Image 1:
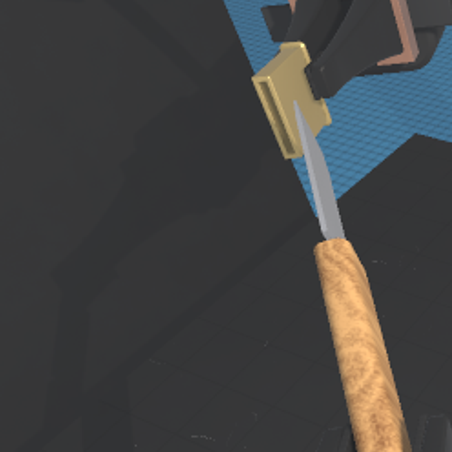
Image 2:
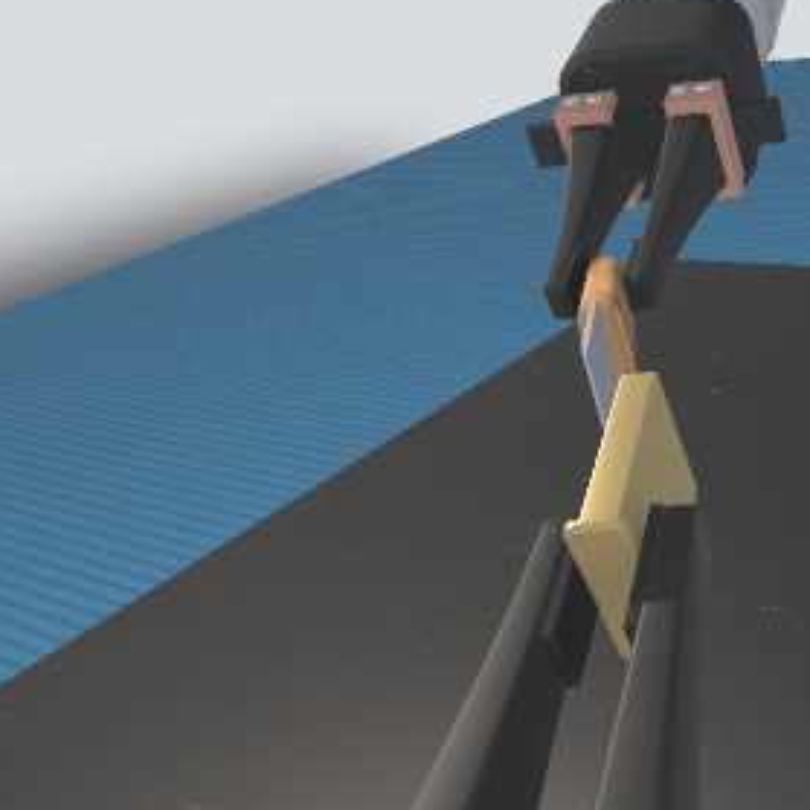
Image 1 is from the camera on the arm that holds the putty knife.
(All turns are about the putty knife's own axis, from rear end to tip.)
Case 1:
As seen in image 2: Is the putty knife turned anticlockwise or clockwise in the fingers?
Anticlockwise

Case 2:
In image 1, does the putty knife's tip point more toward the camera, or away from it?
Away

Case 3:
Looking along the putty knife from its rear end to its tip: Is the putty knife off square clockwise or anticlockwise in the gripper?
Clockwise
